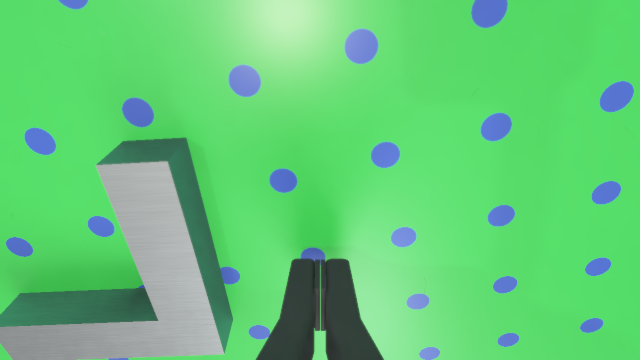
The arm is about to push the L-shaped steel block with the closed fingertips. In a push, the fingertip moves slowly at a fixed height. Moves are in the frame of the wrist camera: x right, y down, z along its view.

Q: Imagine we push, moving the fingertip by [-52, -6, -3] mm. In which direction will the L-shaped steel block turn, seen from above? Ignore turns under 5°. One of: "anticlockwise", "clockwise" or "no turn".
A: anticlockwise

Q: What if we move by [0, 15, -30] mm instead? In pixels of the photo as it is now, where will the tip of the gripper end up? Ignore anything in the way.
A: [320, 358]
